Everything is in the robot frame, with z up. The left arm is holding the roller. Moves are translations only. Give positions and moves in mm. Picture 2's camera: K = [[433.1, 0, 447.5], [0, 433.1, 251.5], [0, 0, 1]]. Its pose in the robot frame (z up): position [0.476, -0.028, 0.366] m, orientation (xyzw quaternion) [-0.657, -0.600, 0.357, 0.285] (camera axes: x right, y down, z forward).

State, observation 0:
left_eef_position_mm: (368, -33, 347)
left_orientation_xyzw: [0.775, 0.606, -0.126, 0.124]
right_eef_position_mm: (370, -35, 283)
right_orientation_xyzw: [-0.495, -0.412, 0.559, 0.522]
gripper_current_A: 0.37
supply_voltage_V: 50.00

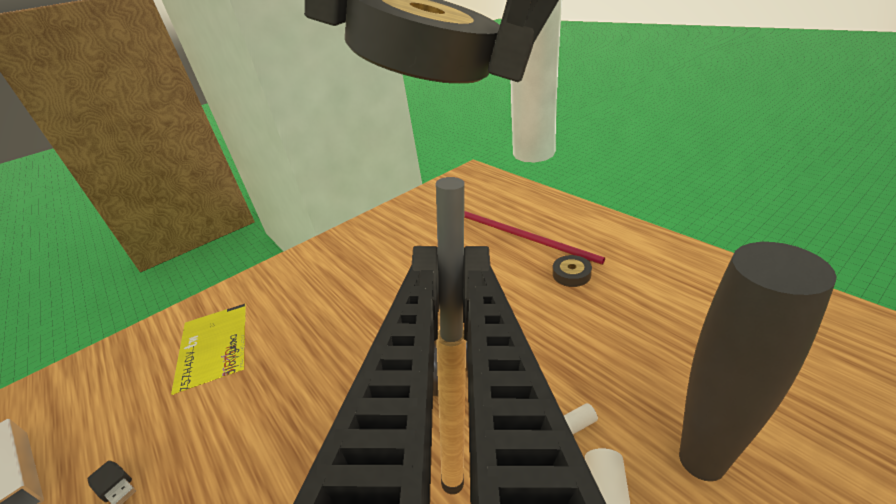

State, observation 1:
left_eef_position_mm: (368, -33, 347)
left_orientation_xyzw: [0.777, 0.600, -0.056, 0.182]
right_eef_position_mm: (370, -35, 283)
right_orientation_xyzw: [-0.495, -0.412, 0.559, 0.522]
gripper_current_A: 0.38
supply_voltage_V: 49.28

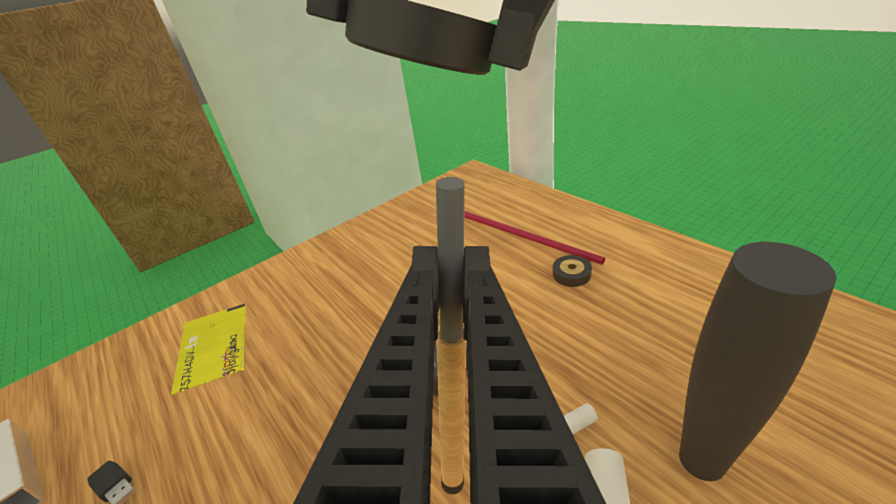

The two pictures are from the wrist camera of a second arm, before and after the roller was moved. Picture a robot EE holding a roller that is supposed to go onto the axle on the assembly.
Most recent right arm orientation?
[-0.495, -0.412, 0.559, 0.522]
